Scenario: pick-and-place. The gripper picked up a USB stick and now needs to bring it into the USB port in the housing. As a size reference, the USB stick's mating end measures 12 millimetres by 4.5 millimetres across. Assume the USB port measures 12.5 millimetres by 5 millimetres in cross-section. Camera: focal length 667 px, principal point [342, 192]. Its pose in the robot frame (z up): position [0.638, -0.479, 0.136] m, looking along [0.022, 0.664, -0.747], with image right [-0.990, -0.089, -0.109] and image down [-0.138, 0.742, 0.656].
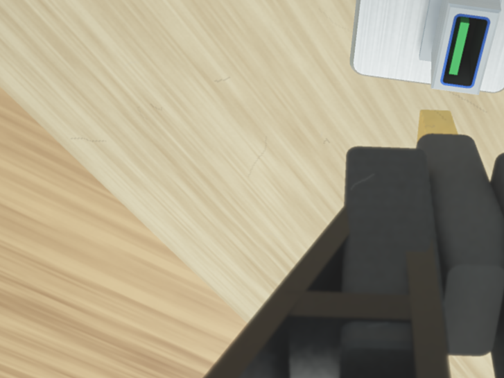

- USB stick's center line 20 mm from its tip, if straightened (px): [429, 242]
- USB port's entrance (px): [464, 52]
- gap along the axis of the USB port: 19 mm
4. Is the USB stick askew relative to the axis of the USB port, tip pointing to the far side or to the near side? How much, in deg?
far side, 11.5 deg
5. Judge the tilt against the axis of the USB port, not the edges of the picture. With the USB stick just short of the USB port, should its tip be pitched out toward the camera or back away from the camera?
Out toward the camera
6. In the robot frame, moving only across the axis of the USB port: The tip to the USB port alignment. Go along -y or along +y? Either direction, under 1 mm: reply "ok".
-y
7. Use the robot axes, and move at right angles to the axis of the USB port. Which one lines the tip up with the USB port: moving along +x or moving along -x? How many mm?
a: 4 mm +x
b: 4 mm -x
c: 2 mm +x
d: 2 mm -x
b
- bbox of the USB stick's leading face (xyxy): [412, 108, 450, 183]
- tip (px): [431, 147]
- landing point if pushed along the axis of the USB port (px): [432, 77]
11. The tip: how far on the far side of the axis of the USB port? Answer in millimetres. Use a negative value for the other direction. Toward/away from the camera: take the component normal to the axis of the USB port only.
5
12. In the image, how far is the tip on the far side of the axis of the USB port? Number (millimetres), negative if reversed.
5
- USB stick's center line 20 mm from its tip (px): [448, 216]
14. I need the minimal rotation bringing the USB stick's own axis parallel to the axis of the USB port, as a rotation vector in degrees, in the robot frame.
[-13, 4, 0]
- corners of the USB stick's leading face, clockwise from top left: [419, 108], [450, 109], [442, 183], [412, 182]
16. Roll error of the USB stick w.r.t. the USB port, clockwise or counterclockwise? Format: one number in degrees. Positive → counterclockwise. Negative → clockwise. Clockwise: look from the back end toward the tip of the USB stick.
3.9
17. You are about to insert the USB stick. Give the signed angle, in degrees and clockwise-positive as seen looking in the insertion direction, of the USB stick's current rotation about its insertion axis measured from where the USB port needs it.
-3.9°
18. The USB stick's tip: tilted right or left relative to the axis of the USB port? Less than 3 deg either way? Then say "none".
left
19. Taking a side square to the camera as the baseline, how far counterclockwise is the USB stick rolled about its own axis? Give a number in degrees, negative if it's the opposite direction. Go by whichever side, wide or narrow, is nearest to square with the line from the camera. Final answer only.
-17.8
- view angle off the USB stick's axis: 26.0 deg
